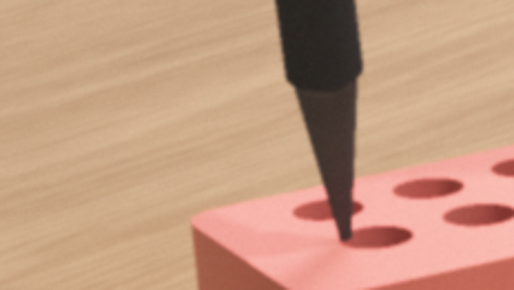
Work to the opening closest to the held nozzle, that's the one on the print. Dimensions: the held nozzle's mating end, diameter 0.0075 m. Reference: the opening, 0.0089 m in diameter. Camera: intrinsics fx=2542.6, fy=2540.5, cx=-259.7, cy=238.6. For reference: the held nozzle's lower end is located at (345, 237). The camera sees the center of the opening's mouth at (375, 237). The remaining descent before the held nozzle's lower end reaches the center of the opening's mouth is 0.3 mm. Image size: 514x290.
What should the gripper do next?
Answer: Swing the held nozzle's back end 15° away from the viewer, pivoting on its tip. Shift the held nozzle 0.35 cm to the right. Then push it straight in.
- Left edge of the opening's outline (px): (338, 240)
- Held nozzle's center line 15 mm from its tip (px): (332, 132)
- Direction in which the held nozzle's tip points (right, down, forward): [0.23, 0.83, 0.51]
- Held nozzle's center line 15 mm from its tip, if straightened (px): (335, 118)
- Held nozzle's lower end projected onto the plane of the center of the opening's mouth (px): (345, 240)
